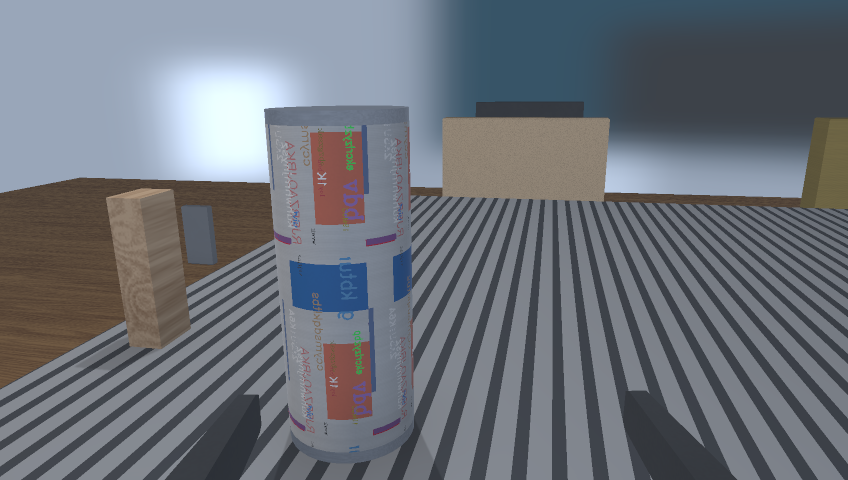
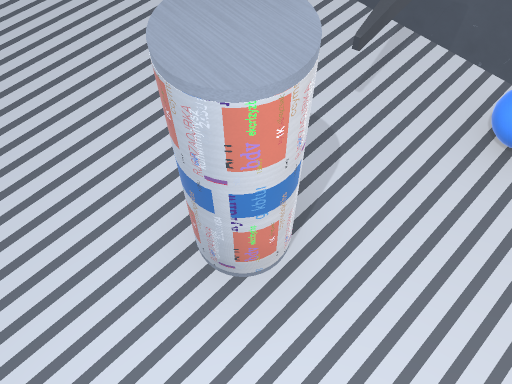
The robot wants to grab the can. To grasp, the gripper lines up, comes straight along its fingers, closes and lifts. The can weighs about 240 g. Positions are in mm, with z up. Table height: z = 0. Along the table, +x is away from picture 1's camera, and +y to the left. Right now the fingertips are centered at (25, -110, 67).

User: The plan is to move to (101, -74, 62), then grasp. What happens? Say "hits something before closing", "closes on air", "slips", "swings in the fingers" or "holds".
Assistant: slips
